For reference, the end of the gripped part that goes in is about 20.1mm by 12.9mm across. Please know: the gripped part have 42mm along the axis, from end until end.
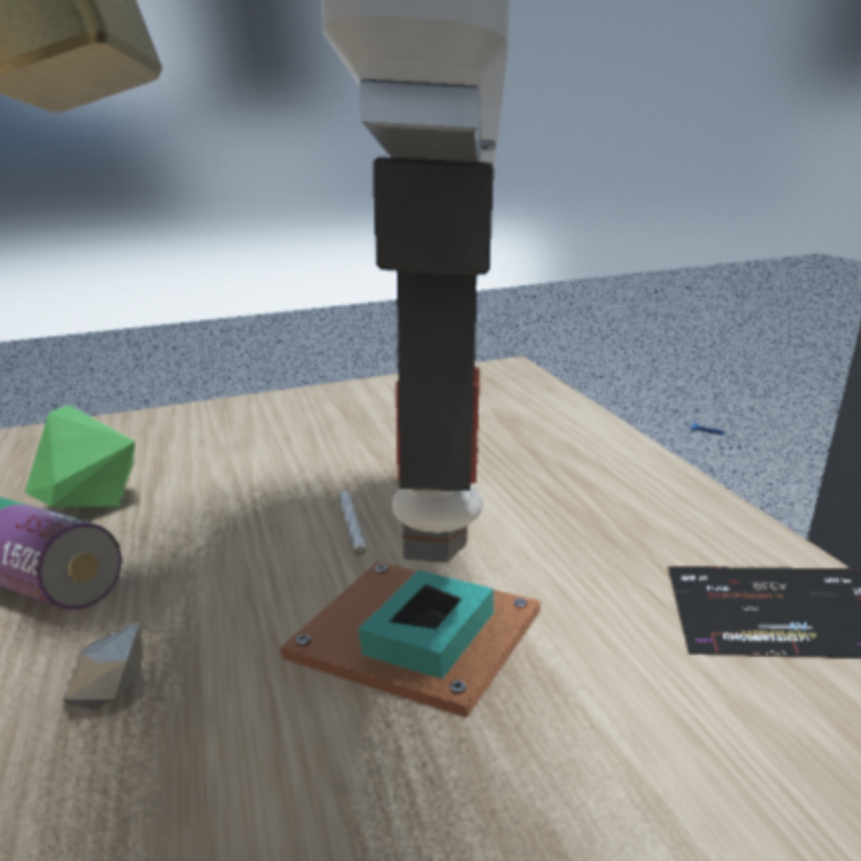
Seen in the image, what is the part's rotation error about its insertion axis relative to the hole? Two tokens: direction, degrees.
anticlockwise 7
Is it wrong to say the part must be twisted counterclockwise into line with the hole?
Yes
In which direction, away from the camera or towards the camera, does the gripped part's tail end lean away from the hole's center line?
away
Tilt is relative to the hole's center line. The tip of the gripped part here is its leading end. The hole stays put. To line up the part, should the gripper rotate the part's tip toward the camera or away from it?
Rotate the tip 9° away from the camera.
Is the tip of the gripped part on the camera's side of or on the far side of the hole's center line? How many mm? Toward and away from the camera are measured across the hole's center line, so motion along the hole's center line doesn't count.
camera's side, 11 mm
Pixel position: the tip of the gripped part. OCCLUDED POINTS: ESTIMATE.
[437, 551]
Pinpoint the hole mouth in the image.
[428, 607]
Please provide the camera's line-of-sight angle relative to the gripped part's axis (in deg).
68°
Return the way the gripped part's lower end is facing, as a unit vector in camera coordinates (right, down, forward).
[-0.04, 0.91, 0.40]
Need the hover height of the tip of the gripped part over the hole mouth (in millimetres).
28 mm
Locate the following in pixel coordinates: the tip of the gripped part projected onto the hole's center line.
[420, 534]
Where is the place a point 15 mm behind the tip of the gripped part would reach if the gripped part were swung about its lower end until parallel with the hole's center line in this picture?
[433, 506]
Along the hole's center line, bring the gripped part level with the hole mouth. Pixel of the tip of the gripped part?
[444, 625]
